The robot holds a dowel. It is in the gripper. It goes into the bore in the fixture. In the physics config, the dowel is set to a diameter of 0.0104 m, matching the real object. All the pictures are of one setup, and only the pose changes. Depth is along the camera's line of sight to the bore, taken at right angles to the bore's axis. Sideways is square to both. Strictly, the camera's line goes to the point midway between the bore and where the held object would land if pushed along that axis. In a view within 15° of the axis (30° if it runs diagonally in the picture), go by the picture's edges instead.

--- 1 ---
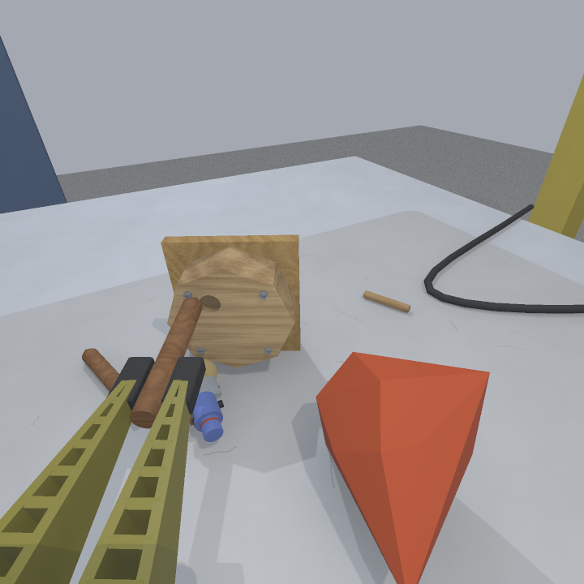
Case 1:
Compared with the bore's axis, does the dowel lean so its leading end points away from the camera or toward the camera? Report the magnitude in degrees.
0°

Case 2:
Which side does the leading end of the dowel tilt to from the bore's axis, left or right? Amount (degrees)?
0°

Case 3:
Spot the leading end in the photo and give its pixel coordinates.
(195, 299)

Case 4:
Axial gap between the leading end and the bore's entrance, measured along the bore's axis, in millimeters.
3 mm

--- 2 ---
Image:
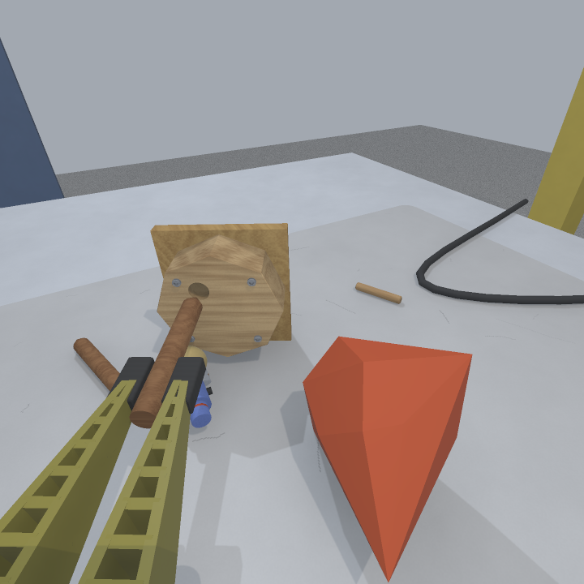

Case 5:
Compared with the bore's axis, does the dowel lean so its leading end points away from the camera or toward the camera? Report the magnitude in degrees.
0°

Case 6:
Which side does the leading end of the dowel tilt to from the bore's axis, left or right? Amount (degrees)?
0°

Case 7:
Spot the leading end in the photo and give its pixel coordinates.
(195, 299)

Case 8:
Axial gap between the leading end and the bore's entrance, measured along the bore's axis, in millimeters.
7 mm

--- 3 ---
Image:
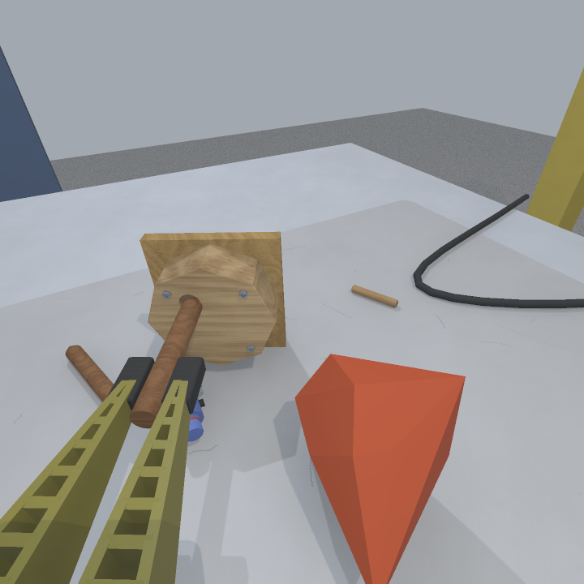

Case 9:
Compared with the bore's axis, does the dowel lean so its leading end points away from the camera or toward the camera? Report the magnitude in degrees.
away, 2°

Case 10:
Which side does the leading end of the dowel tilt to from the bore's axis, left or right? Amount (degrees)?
right, 1°

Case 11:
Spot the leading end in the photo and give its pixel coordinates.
(195, 299)

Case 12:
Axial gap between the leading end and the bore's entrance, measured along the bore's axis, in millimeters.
0 mm

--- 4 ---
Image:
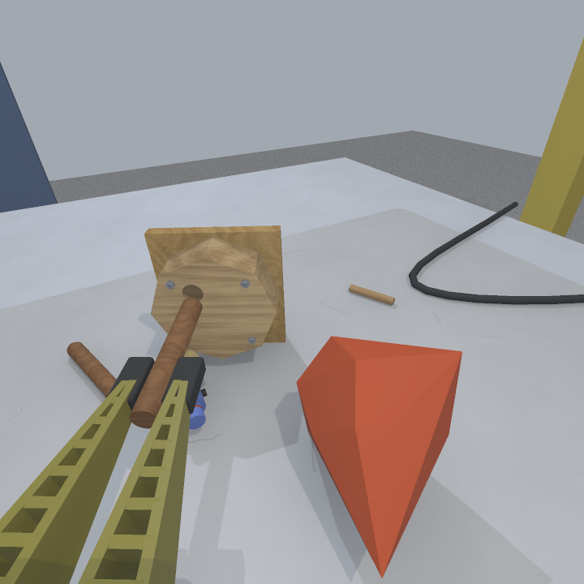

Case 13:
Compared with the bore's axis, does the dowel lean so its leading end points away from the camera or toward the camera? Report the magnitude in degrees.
toward, 1°

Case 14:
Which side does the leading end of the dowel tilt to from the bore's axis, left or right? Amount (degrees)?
0°

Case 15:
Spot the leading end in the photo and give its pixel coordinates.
(195, 299)

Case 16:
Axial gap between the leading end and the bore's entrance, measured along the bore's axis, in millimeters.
7 mm

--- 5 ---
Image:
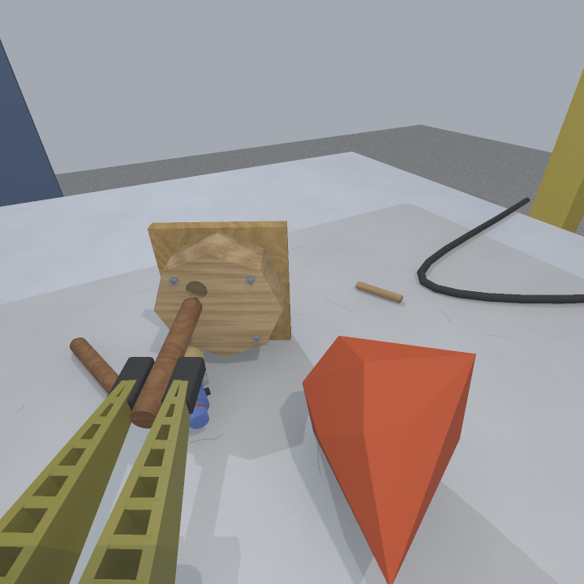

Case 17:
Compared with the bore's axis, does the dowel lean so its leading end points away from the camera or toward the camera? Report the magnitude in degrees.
0°

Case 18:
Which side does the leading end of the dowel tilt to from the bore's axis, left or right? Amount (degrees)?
0°

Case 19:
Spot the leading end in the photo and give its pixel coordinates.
(195, 299)

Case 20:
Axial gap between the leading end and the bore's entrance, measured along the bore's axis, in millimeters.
5 mm

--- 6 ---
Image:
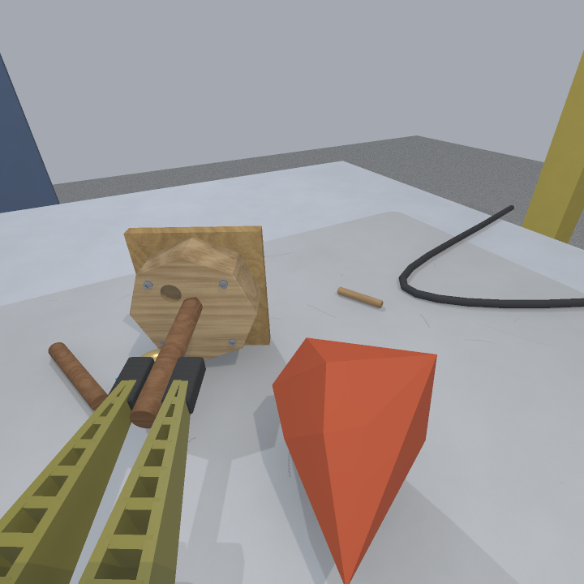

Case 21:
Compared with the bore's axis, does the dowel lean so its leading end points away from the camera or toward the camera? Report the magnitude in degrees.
toward, 1°

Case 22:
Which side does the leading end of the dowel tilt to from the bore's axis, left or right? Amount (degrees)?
left, 1°

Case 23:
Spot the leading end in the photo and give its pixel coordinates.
(195, 299)

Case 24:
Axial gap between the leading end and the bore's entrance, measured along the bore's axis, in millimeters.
5 mm

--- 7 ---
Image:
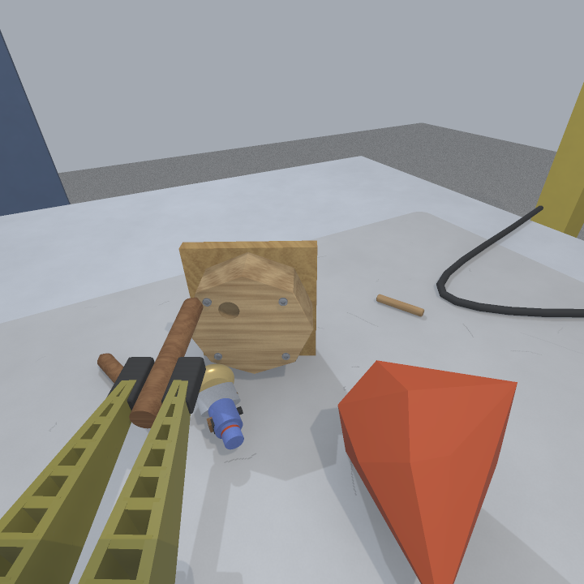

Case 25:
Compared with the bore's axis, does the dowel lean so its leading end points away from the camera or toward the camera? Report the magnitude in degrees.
0°

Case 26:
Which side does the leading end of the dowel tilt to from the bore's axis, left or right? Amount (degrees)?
0°

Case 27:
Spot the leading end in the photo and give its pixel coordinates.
(196, 299)

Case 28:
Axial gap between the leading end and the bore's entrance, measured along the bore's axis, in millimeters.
0 mm
